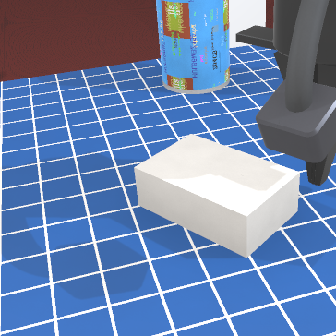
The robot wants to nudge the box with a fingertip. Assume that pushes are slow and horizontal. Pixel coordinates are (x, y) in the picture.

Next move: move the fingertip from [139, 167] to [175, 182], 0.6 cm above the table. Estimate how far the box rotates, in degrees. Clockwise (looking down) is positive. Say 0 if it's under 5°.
0
